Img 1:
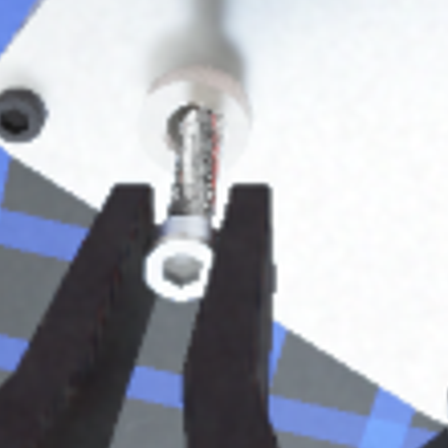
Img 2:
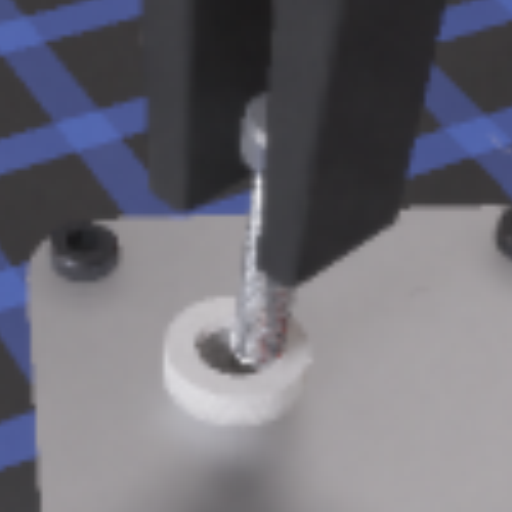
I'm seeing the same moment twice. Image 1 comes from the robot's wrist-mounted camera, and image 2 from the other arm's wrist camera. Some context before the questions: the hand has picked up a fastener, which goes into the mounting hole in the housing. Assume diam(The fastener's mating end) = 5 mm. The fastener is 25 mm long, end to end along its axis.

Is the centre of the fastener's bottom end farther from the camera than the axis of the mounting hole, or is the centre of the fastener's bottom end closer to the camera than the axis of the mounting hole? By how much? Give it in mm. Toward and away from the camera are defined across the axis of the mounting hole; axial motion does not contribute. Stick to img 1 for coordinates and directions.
Closer, 1 mm
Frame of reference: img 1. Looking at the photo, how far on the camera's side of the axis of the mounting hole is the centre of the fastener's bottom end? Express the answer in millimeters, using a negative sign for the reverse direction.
1
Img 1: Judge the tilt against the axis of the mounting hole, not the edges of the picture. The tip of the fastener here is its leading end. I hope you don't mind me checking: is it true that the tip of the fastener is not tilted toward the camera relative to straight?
Yes
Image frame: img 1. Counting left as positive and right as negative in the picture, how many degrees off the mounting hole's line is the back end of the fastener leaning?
-5°
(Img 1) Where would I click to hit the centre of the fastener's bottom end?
(204, 125)
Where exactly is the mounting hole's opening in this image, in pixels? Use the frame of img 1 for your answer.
(192, 131)
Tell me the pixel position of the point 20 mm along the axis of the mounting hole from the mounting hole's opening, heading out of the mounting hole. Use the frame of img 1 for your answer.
(155, 243)
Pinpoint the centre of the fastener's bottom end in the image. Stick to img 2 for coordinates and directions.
(257, 346)
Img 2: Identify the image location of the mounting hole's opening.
(237, 345)
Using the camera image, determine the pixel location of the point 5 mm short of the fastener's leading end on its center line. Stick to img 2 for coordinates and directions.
(264, 305)
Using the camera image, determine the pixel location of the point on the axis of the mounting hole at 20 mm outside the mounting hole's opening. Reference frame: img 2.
(248, 157)
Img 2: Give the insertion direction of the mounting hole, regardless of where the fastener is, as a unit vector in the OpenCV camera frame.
[-0.05, 0.58, 0.82]
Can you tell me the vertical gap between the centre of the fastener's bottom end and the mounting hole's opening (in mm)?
0 mm
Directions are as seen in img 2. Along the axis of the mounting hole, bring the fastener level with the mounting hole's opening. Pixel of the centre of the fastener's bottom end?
(256, 349)
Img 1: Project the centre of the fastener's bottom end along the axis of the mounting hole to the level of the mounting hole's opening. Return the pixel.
(205, 123)
